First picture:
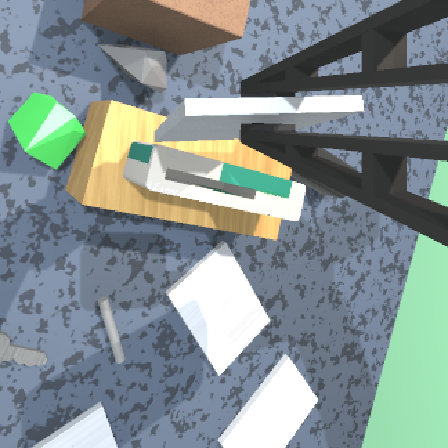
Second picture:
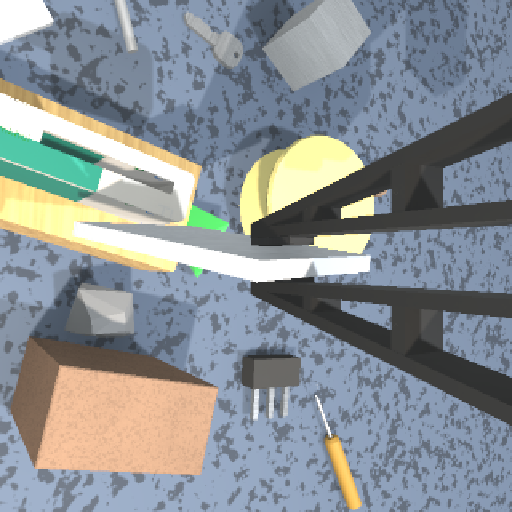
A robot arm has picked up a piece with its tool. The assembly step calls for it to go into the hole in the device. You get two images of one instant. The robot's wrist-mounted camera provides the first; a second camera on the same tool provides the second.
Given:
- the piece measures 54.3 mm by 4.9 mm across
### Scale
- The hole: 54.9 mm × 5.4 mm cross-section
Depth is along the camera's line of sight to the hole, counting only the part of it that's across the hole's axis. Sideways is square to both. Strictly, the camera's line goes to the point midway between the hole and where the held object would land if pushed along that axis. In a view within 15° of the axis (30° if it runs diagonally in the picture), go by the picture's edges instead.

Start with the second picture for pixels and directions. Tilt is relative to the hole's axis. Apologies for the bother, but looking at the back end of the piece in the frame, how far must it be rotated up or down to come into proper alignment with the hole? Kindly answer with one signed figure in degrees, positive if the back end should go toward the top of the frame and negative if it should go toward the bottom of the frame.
+15.0°
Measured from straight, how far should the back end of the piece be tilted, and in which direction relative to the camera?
12.2°, toward the camera
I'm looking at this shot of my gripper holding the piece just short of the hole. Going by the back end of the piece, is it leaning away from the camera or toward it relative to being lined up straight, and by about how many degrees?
Away from the camera, 12.2°
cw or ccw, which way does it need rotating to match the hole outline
cw
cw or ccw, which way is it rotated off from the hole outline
ccw
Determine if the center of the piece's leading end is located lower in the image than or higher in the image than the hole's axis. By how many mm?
Lower, 26.5 mm
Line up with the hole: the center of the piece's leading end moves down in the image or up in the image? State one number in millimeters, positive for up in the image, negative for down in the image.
26.5
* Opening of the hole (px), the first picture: [213, 185]
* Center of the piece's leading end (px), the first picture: [211, 135]
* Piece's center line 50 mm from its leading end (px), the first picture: [246, 119]
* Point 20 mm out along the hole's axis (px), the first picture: [236, 192]
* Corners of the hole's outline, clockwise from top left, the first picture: [167, 167], [256, 190], [254, 200], [164, 179]
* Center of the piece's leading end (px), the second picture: [137, 230]
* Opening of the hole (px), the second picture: [111, 164]
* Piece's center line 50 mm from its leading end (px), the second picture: [239, 250]
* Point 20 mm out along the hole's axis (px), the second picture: [130, 153]
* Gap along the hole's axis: 9.1 mm
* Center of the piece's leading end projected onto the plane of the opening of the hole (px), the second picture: [128, 231]
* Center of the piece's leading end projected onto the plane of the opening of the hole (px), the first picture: [201, 134]
